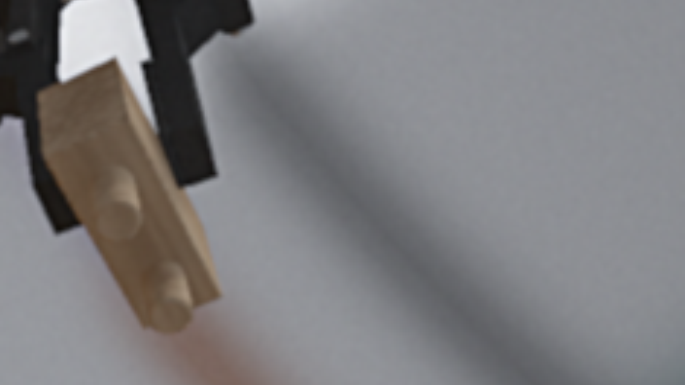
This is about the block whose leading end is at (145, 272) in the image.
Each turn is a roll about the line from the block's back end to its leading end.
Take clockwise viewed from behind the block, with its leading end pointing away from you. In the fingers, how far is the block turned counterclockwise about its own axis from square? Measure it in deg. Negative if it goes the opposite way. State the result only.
-5
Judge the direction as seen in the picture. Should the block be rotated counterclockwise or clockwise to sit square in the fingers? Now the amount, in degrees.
5° clockwise
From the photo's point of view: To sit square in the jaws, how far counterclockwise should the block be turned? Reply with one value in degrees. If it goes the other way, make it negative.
-5
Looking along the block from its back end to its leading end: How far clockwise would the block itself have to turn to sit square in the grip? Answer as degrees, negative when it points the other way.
-5
